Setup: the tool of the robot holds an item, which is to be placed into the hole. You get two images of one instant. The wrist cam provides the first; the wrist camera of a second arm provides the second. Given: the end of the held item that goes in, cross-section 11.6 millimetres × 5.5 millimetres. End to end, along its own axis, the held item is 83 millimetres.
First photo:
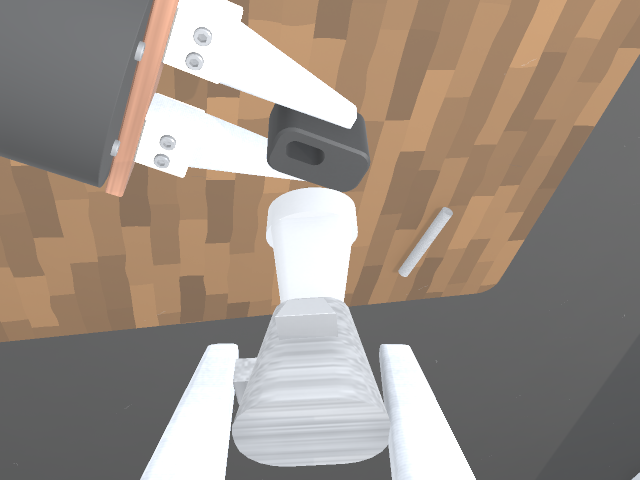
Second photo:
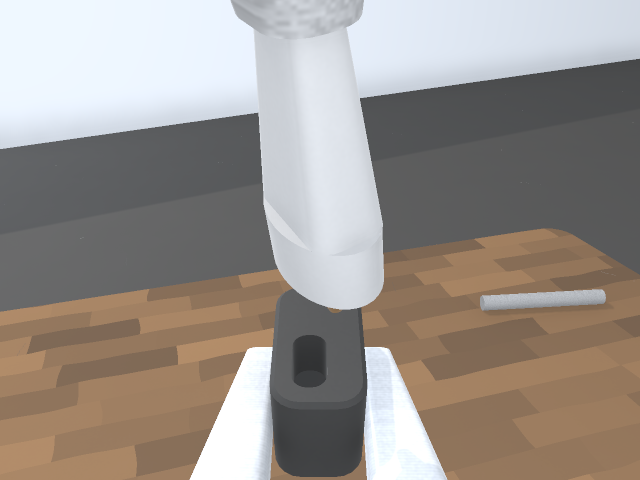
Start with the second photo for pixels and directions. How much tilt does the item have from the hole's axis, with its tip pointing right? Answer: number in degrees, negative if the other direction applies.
6

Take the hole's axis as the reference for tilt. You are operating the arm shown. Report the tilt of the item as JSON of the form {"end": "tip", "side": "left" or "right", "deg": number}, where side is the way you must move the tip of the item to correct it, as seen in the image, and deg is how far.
{"end": "tip", "side": "left", "deg": 6}

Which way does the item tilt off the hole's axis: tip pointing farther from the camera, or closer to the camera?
farther

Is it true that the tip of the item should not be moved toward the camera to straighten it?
No

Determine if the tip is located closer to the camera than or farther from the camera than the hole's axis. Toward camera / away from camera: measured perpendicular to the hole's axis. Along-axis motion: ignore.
farther

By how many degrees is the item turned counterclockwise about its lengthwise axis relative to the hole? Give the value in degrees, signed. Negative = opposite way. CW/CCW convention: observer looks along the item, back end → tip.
29

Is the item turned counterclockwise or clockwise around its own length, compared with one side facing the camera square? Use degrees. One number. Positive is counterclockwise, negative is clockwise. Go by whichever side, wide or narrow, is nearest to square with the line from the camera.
25

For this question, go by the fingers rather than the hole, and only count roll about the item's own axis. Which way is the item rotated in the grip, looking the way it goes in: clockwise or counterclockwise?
counterclockwise
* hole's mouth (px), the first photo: (305, 153)
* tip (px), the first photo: (311, 189)
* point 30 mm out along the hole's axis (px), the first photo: (305, 220)
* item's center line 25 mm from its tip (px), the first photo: (311, 242)
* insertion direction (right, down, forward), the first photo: [-0.02, -0.72, 0.70]
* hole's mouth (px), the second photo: (309, 360)
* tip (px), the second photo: (331, 302)
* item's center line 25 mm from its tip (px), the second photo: (318, 191)
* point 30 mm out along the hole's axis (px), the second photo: (307, 232)
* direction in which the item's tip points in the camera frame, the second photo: [0.10, 0.76, 0.65]
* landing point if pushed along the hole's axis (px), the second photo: (330, 344)
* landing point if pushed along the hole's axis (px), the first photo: (311, 167)

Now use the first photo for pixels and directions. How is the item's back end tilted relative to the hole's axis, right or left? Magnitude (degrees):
1° left

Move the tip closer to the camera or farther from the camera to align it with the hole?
closer

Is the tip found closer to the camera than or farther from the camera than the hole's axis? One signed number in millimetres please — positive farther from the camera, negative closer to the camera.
5
